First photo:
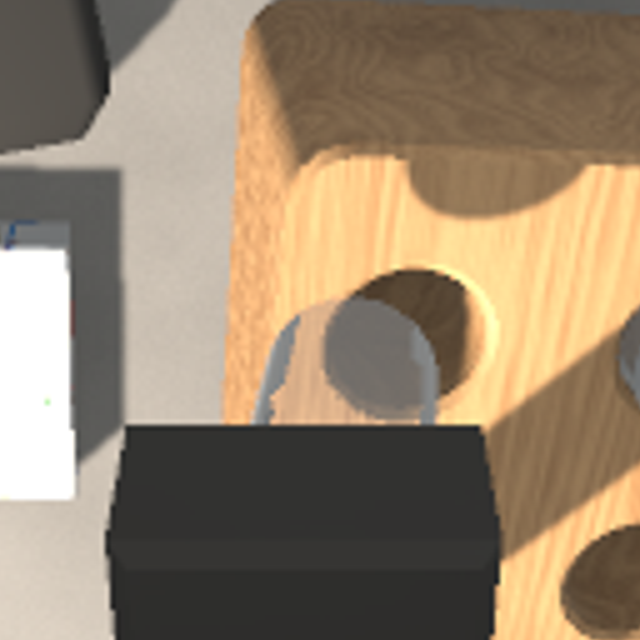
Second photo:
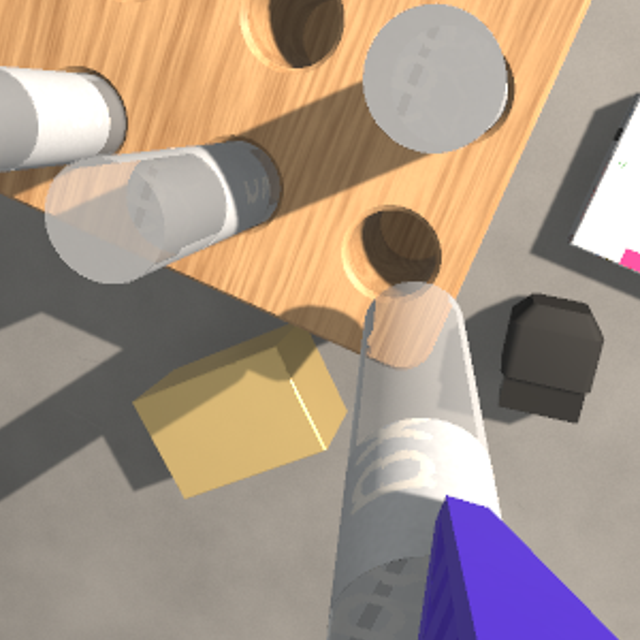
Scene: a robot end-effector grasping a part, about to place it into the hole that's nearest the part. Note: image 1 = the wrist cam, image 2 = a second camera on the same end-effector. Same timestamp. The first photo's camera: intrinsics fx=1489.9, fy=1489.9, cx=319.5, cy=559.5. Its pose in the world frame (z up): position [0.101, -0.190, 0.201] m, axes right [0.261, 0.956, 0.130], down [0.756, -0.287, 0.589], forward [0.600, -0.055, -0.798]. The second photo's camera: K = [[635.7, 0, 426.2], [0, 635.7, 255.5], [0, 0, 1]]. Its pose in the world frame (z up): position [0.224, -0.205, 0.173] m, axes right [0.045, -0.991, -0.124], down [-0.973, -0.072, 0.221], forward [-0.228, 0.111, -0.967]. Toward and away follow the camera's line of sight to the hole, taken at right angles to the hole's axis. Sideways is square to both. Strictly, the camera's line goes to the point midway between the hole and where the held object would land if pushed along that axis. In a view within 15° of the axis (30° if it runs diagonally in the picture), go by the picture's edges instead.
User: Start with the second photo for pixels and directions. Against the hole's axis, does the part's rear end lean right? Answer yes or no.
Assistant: yes
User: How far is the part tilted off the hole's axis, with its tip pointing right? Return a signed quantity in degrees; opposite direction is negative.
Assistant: -13
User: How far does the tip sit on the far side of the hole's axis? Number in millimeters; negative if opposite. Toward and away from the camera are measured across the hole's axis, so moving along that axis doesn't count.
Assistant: +4.1
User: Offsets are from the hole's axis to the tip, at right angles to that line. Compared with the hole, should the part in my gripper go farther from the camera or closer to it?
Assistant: It should go closer to the camera.
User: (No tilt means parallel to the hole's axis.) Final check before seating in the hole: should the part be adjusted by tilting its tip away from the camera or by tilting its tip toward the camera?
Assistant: It should be adjusted by tilting its tip 3° away from the camera.
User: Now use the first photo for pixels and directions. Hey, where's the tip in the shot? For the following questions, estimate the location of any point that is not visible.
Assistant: (351, 375)
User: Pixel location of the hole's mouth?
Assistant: (410, 345)
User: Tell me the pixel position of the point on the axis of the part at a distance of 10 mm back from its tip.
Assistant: (346, 413)
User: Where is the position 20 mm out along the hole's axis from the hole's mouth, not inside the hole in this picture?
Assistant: (442, 430)
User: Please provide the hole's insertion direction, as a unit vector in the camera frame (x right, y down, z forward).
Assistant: [-0.13, -0.59, 0.80]
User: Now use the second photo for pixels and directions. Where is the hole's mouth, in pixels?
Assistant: (391, 255)
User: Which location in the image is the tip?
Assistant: (413, 324)
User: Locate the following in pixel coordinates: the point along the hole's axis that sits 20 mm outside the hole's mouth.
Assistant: (371, 279)
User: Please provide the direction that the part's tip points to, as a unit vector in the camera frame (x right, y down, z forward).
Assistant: [-0.04, -0.38, 0.93]
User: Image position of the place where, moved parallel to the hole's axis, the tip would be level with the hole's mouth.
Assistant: (425, 297)
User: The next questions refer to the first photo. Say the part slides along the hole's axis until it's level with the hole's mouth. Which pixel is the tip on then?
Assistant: (329, 302)
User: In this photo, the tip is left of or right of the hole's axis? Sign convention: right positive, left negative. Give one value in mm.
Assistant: -7.5
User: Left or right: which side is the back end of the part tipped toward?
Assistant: Left
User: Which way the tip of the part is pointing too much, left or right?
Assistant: It points too much to the right.
